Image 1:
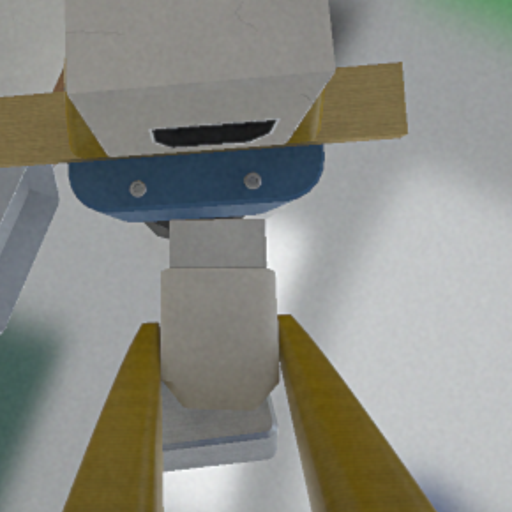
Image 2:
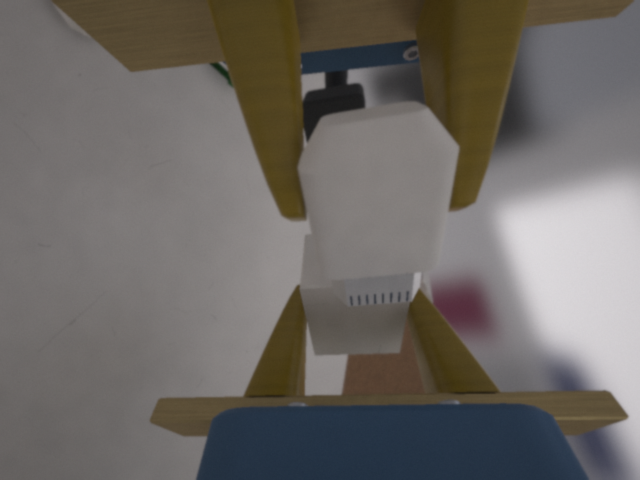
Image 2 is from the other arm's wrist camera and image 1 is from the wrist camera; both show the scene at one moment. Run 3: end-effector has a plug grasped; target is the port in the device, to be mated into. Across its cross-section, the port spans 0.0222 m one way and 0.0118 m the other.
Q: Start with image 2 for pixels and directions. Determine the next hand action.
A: Swing the plug's back end 3° right, pivoting on its tip. Shift the plug 4.6 mm left and 23.2 mm farther from the camera. Then slide it straight in.
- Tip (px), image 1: (215, 223)
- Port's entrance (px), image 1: (212, 135)
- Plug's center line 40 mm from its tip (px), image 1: (218, 397)
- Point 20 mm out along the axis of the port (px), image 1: (219, 239)
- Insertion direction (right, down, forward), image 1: [-0.05, -0.99, 0.13]
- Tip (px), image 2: (375, 287)
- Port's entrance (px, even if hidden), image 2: (360, 263)
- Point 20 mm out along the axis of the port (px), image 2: (360, 218)
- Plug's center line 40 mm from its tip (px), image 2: (370, 122)
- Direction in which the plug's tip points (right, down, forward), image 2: [0.16, 0.80, 0.58]
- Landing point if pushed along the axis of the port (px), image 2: (373, 318)
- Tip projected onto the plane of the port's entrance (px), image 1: (211, 166)
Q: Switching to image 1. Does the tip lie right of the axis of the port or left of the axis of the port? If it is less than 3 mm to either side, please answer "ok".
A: ok
